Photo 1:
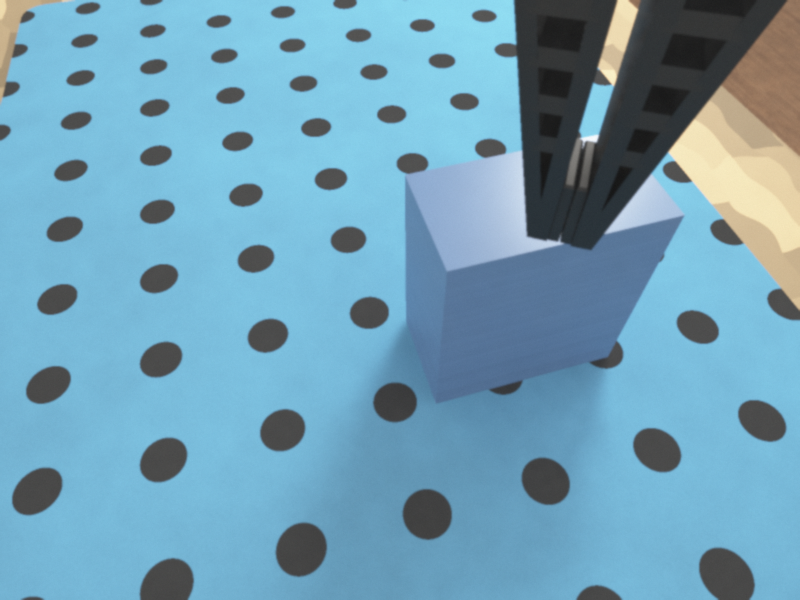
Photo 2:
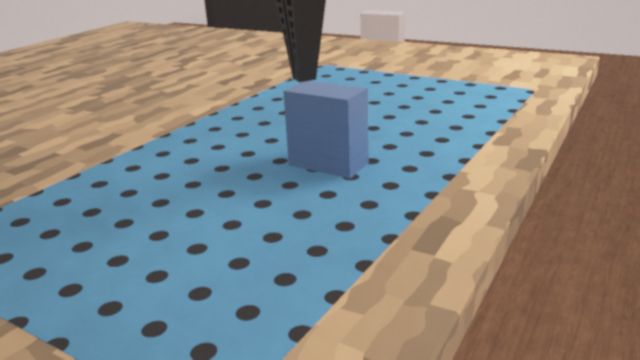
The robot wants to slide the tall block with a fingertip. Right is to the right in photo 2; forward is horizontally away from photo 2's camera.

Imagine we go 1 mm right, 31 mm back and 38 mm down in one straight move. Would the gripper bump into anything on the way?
No
